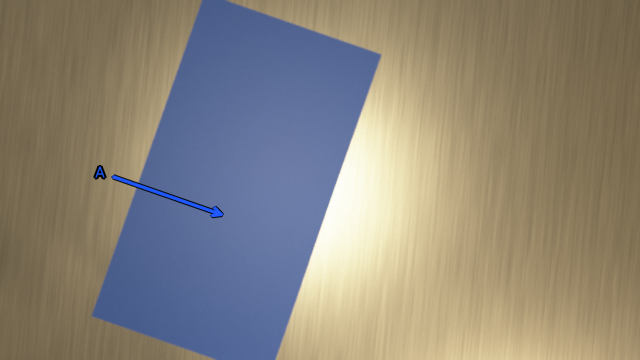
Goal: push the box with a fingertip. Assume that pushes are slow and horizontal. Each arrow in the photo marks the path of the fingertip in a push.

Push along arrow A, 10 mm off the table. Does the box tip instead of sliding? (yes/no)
no
